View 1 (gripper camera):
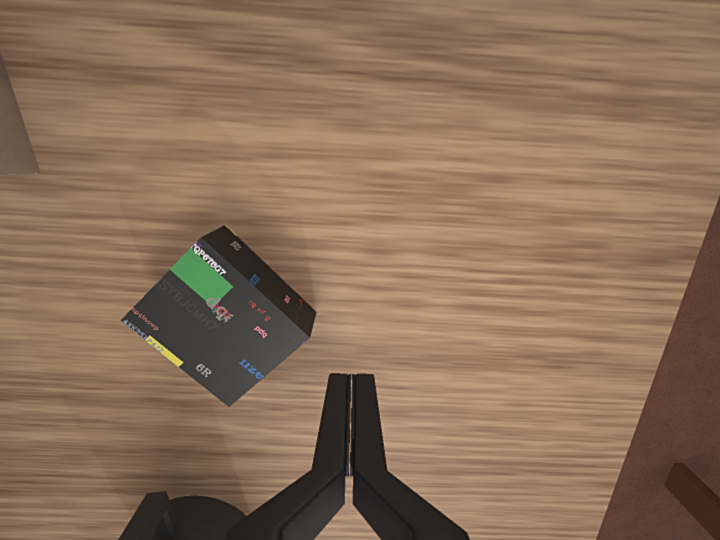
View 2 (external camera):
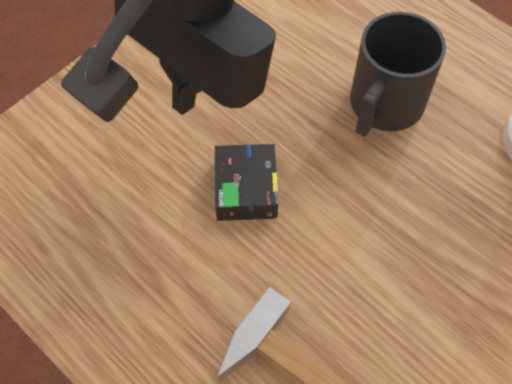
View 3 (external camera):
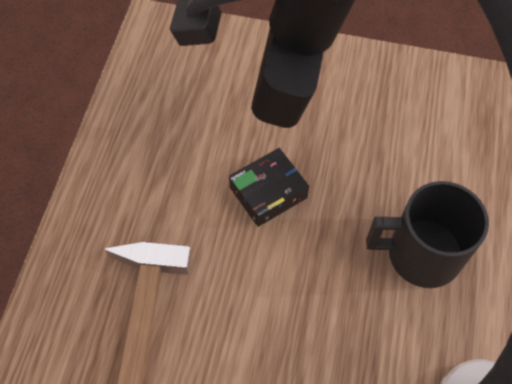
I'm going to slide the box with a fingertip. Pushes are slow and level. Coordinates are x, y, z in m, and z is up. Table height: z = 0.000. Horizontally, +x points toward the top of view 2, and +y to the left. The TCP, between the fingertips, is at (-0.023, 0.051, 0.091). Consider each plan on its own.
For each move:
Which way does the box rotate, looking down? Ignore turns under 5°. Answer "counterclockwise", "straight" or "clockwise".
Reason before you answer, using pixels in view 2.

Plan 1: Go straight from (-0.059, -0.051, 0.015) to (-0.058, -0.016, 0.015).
Center of mass: (245, 182)
Path: (293, 183) to (257, 182)
The line of the push goes through the center of mass.
That leaves almost no lever to turn it.
Answer: straight

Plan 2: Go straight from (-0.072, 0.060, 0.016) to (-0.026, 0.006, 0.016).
Center of mass: (245, 182)
Path: (178, 194) to (235, 154)
Looking along the push, its line passes 0.031 m left of the center of mass.
Pushing on the left turns it clockwise.
Answer: clockwise

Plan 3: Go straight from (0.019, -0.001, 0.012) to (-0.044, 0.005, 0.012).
Center of mass: (245, 182)
Path: (242, 119) to (236, 171)
Looking along the push, its line passes 0.011 m right of the center of mass.
Pushing on the right turns it counterclockwise.
Answer: counterclockwise

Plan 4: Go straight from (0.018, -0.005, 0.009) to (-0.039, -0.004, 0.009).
Center of mass: (245, 182)
Path: (246, 121) to (245, 169)
Looking along the push, its line passes 0.001 m right of the center of mass.
That leaves almost no lever to turn it.
Answer: straight

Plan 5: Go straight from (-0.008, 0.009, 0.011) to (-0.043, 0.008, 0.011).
Center of mass: (245, 182)
Path: (232, 141) to (233, 171)
Looking along the push, its line passes 0.012 m right of the center of mass.
Pushing on the right turns it counterclockwise.
Answer: counterclockwise

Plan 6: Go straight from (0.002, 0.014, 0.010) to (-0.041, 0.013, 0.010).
Center of mass: (245, 182)
Path: (227, 133) to (228, 170)
Looking along the push, its line passes 0.017 m right of the center of mass.
Pushing on the right turns it counterclockwise.
Answer: counterclockwise
